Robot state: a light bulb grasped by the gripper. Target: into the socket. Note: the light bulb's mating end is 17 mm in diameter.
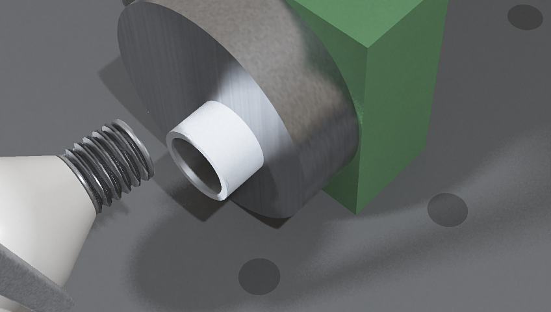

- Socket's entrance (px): (196, 166)
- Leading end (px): (134, 146)
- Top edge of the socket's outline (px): (173, 138)
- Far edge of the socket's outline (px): (186, 173)
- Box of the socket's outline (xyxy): [171, 137, 221, 194]
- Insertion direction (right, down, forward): [0.68, -0.60, 0.41]
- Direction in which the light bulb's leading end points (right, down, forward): [0.76, -0.54, 0.36]
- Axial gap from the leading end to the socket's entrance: 11.3 mm
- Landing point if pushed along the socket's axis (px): (169, 118)
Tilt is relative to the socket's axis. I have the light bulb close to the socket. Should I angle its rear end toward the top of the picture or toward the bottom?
Bottom
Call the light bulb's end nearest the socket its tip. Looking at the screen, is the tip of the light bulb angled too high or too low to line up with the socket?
Too low
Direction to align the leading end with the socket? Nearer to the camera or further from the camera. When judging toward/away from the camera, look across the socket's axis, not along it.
Further
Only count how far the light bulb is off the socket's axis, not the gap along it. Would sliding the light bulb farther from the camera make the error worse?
No
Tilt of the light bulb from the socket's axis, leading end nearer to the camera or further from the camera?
Nearer
